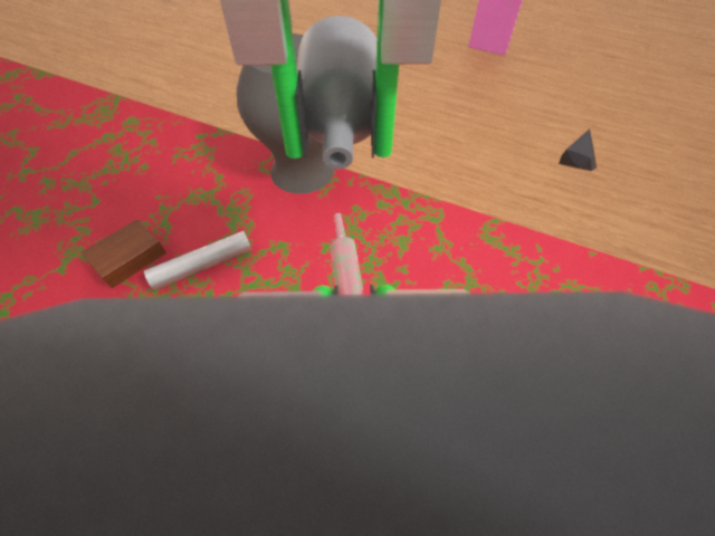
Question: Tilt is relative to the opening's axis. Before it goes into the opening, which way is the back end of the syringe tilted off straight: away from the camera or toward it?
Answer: The back end is tilted 6° toward the camera.
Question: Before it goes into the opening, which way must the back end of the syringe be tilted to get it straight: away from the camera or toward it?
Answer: The back end must be tilted 6° away from the camera.
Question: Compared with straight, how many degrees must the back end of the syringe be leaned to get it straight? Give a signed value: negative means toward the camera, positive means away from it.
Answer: +6°
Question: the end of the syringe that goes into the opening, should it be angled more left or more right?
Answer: right
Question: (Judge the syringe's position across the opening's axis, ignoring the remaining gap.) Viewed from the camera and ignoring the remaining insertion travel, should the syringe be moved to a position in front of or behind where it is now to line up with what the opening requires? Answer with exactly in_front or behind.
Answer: in_front
